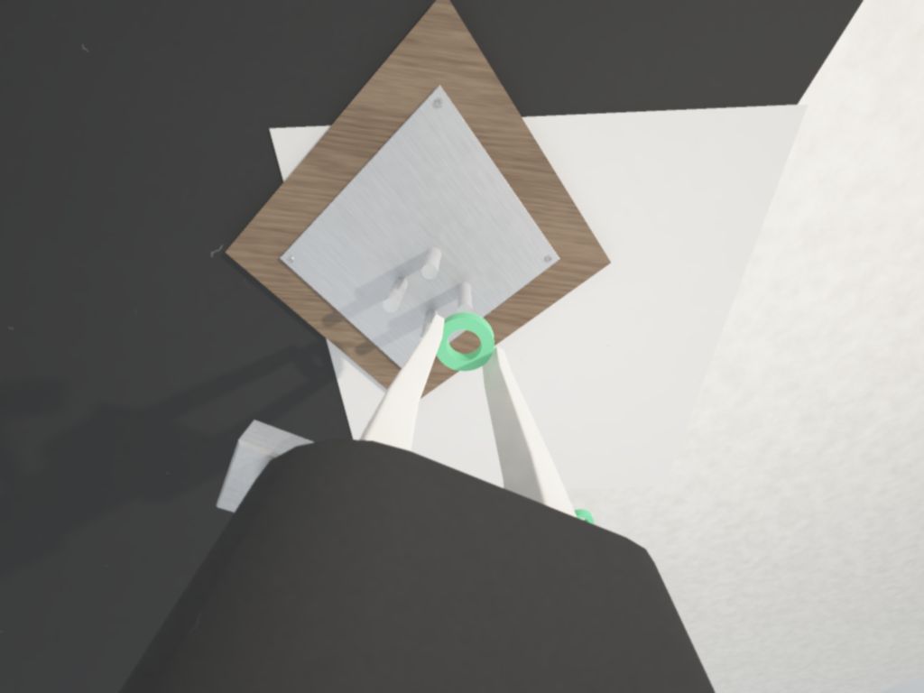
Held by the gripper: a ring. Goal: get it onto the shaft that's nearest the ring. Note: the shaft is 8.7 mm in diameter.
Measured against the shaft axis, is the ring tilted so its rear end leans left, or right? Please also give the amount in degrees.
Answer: 3° left
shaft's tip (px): (465,311)
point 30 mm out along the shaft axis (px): (465,334)
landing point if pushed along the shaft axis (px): (463,311)
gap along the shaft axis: 34.8 mm
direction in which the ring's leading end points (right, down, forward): [0.05, -0.47, 0.88]
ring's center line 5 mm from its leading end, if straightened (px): (464,343)
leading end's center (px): (464,338)
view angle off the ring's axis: 27°
